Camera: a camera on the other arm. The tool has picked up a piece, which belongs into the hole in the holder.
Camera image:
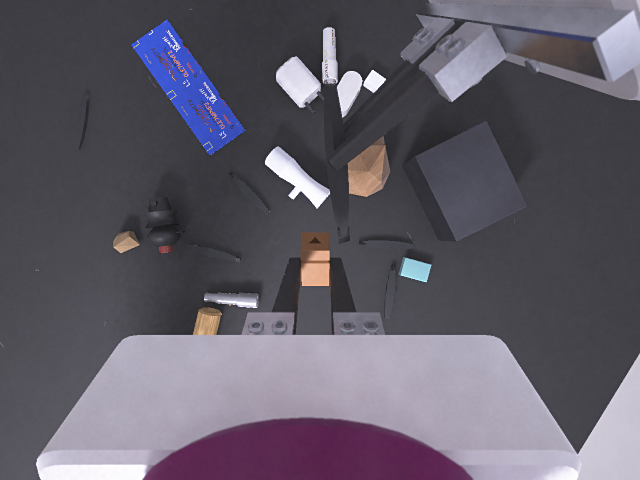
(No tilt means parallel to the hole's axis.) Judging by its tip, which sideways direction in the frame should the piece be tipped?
Left

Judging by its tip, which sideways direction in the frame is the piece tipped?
Right

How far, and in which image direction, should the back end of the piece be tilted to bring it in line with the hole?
6° to the right

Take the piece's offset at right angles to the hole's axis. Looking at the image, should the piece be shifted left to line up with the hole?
Yes

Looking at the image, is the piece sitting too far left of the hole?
No

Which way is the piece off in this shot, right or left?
It's off to the right.
